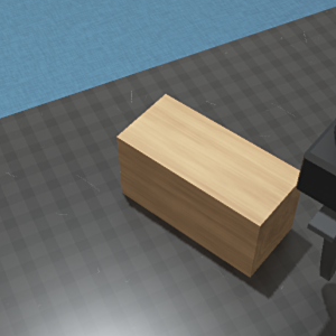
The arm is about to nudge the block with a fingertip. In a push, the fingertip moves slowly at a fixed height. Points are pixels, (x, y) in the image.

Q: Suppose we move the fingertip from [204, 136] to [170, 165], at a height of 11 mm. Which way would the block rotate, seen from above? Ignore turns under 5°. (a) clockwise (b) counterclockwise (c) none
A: b
